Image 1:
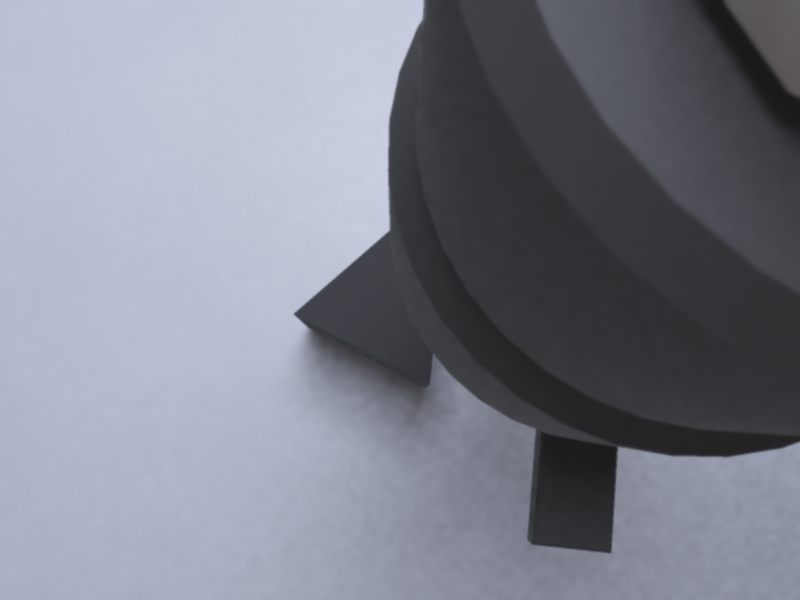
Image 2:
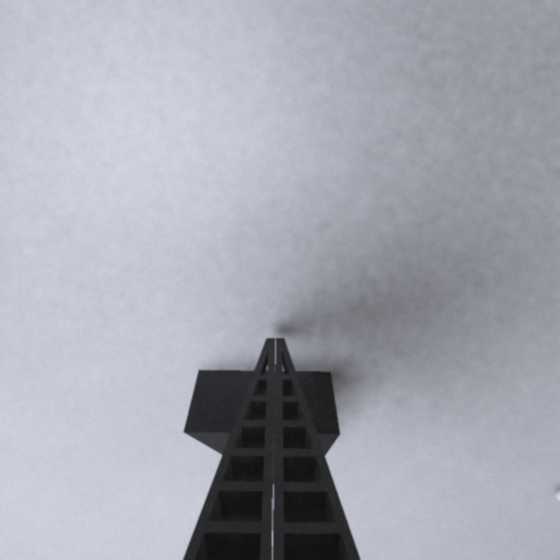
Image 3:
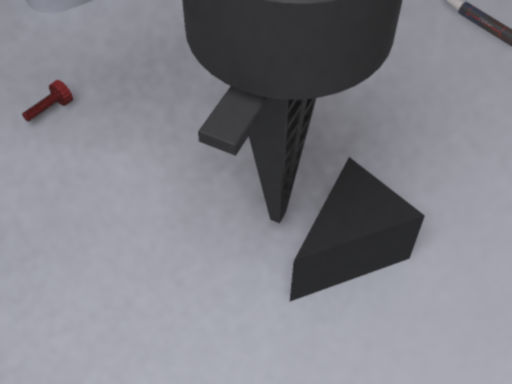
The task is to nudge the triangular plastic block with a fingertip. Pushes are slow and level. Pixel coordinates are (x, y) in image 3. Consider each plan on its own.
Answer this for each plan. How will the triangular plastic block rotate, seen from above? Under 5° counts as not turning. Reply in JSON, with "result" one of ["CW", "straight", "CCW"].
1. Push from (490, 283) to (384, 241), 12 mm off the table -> {"result": "CCW"}
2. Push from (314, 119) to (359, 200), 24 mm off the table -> {"result": "CW"}
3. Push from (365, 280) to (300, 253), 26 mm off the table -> {"result": "CW"}
